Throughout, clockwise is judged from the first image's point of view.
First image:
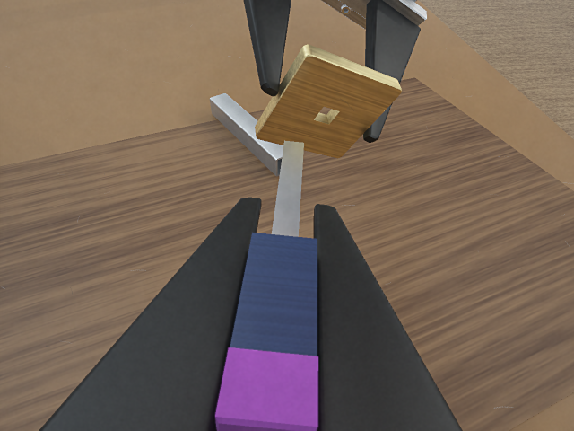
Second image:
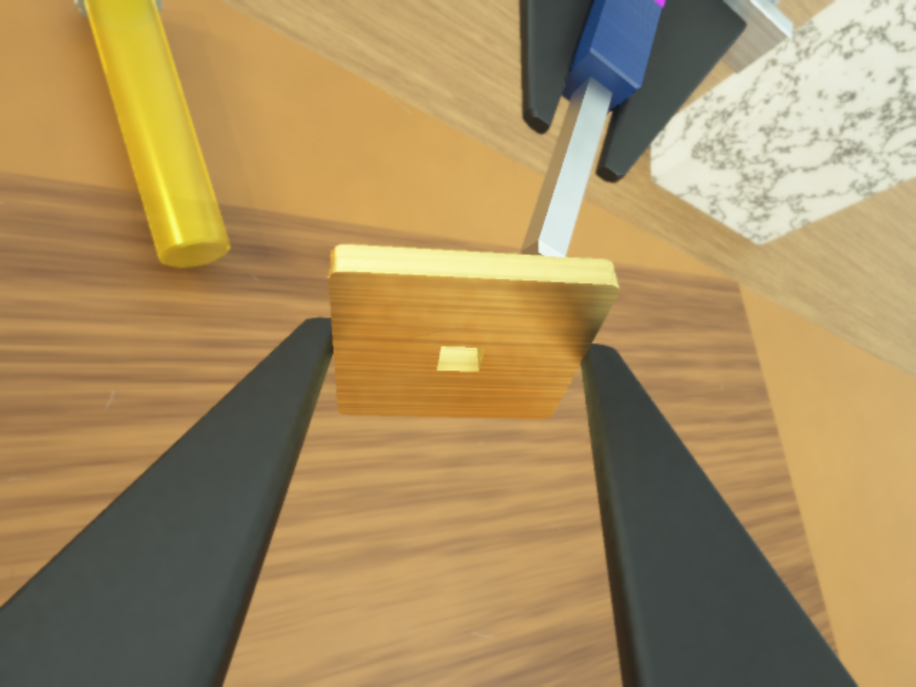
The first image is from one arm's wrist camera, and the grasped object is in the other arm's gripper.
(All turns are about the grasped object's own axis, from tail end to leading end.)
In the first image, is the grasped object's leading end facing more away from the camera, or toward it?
Toward

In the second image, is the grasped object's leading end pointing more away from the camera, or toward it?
Away

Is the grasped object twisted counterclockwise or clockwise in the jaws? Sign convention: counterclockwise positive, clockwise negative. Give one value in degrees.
4
